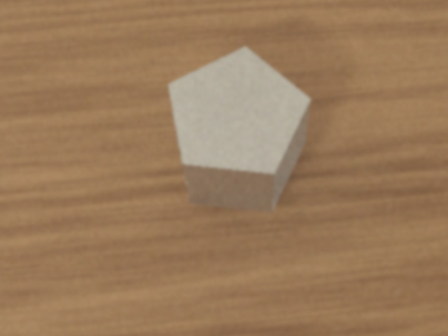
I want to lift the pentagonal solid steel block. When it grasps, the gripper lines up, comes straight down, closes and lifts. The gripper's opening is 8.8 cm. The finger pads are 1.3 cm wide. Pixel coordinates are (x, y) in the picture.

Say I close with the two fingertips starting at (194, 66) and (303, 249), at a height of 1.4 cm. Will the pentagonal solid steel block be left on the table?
No.
